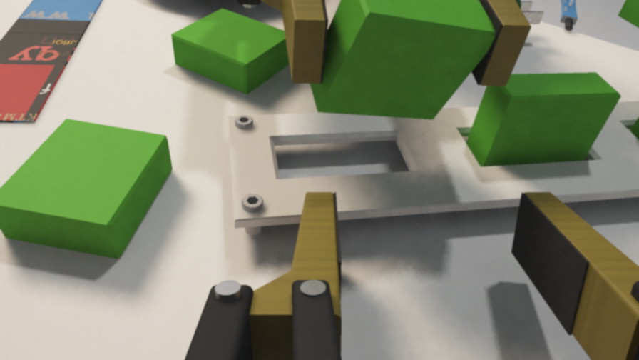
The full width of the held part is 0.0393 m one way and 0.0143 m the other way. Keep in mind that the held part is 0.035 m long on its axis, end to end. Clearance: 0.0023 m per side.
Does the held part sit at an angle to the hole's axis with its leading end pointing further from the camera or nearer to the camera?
further
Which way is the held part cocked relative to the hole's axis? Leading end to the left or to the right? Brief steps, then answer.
Leading end at x=370, y=99
30 mm back along its center line: x=418, y=22
If it were straight, that would be at x=387, y=4
The difference has a component of 33.0 px to the right
At about 3.84 px/mm, that's 33.0 / 3.84 = 8.6 mm
Its top leans asin(8.6 / 30) = 17° that way, so its leading end points to the left
=> left
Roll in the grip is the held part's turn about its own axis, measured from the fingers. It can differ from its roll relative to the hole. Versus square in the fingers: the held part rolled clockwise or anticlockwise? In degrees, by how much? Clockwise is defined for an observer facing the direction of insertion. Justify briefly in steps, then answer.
Across its leading end, its midline runs from x=314, y=95 to x=422, y=103
Square in the fingers, that would run from x=312, y=88 to x=424, y=110
So it's rolled about 9° anticlockwise
=> anticlockwise, 9 deg
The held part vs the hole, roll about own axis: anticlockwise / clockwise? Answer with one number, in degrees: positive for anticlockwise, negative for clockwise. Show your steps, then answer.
Across its leading end, its midline runs from x=314, y=95 to x=422, y=103
Matched to the hole, that would run from x=313, y=90 to x=423, y=108
So it's rolled about 5° anticlockwise
=> 5
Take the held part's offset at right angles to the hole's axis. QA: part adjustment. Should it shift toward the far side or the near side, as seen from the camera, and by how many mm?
Near side, 2.0 mm
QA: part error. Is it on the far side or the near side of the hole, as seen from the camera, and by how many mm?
Far side, 2.0 mm
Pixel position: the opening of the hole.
x=342, y=152
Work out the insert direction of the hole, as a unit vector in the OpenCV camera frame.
[-0.08, 0.73, 0.68]
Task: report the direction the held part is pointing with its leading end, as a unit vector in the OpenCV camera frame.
[-0.33, 0.54, 0.77]
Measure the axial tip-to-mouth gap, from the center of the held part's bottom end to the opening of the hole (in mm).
20.7 mm
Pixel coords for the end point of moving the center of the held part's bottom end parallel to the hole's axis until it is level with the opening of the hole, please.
x=361, y=152
